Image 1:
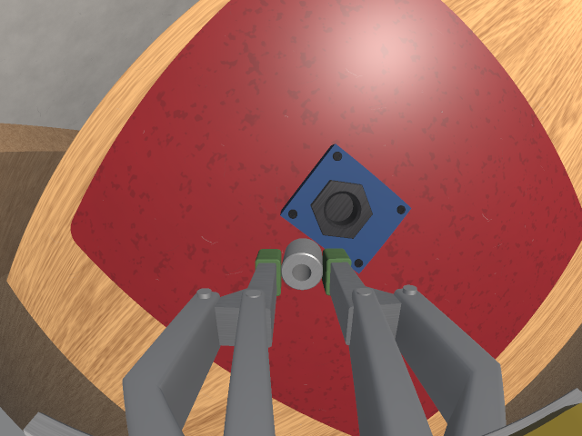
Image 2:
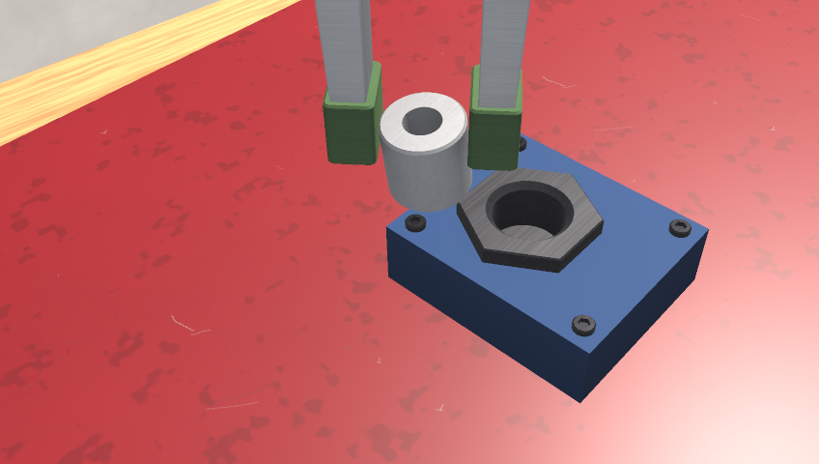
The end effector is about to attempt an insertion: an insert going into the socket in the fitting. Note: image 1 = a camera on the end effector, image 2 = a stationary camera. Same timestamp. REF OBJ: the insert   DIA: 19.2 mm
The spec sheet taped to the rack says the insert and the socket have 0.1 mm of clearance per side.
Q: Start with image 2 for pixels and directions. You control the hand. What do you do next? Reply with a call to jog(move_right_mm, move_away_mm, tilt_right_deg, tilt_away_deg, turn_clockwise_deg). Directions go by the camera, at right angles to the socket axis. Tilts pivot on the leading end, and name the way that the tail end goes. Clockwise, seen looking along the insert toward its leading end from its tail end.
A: jog(24.3, 19.6, 5, 6, 0)
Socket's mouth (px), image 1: (342, 210)
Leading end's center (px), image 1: (303, 255)
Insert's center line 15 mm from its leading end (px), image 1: (302, 269)
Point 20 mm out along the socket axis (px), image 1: (349, 216)
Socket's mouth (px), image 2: (529, 209)
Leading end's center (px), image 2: (430, 180)
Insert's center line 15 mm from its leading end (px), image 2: (423, 132)
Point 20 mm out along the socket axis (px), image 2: (535, 149)
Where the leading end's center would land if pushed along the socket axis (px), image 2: (430, 258)
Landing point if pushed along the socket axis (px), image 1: (301, 242)

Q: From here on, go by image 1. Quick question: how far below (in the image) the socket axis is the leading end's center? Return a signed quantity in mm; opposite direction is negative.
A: 19.4
